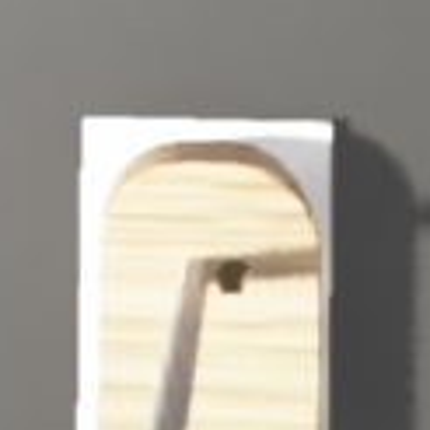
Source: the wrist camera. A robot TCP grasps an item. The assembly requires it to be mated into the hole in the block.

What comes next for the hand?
Swing the item's back end 5° right, pivoting on its tip. Shift the item 5 mm right and 1 mm away from the camera. Then slide it straight in.
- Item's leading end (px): (194, 272)
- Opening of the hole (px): (233, 277)
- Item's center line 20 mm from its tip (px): (183, 335)
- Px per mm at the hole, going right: 8.0
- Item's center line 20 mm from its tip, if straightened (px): (200, 336)
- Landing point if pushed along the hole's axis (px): (194, 271)
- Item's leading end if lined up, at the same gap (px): (234, 278)
